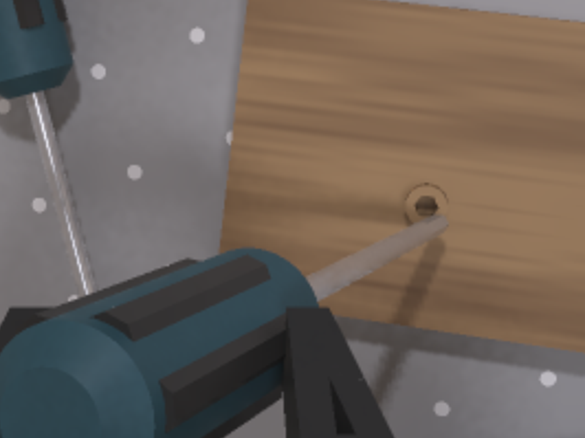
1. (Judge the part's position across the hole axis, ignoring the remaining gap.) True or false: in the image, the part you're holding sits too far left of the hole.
False
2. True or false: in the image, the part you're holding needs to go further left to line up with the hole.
True
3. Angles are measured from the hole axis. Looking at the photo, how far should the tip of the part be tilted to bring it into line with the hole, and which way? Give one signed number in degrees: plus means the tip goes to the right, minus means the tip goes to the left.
-13°
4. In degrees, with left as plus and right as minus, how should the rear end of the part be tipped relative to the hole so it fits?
-13°
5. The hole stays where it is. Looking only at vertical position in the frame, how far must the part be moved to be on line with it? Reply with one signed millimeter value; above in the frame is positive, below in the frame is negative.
+2.0 mm
